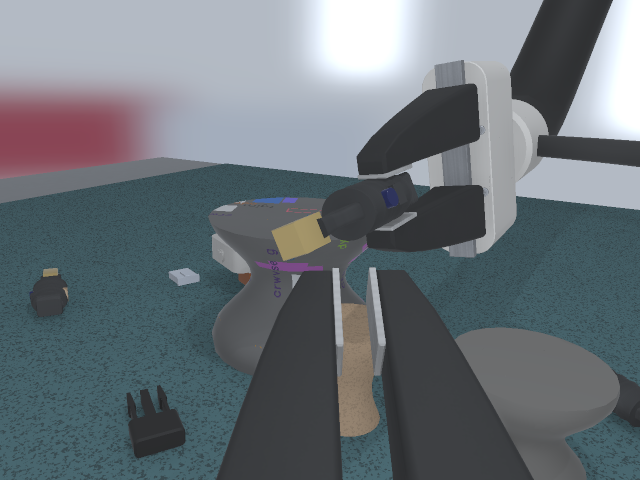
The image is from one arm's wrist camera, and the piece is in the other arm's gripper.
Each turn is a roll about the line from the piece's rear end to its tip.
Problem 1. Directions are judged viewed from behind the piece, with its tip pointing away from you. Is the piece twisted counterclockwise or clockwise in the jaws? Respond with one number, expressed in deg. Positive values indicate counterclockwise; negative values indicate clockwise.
-16.6
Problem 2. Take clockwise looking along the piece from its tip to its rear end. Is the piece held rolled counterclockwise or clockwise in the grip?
Counterclockwise
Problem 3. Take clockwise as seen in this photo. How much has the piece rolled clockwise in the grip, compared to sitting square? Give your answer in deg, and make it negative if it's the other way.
-16.6
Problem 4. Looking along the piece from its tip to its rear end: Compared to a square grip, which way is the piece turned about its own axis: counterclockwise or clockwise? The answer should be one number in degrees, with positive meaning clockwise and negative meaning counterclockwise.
-16.6
